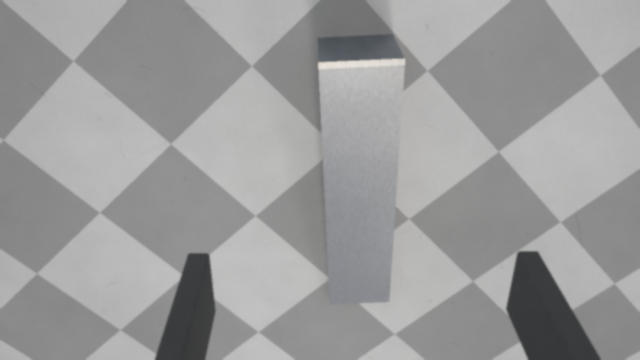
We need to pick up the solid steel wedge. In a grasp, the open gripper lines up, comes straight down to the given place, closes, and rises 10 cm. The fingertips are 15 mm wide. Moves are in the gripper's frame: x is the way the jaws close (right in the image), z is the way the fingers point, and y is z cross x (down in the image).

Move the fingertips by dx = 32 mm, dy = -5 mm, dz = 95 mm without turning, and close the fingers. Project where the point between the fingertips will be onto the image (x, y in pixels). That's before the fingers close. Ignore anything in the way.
(433, 95)

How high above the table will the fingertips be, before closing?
11 mm

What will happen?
A finger hits the solid steel wedge on the way in.
